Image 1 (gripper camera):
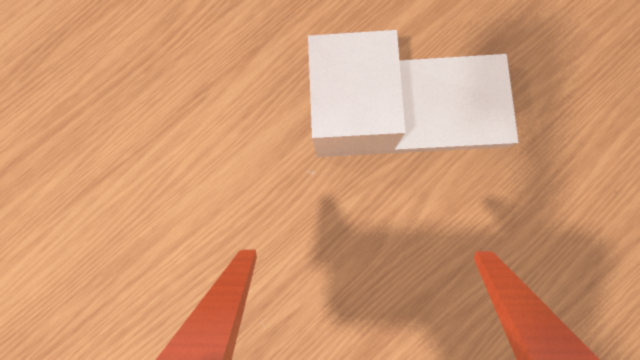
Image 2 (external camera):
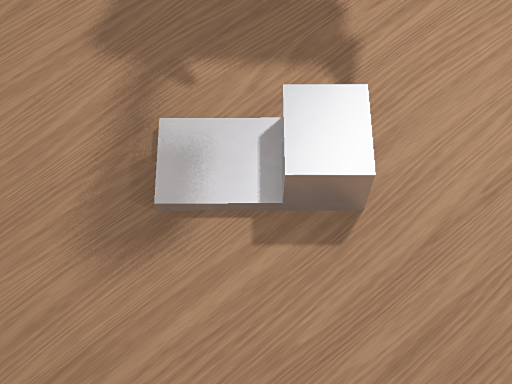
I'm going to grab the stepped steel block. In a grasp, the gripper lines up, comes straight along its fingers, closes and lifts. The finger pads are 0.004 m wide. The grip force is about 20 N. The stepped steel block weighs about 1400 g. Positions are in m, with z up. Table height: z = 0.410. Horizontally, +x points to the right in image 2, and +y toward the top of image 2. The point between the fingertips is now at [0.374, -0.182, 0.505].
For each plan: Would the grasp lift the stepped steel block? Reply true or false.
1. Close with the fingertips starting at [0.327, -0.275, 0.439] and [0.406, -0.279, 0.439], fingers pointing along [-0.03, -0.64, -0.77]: true
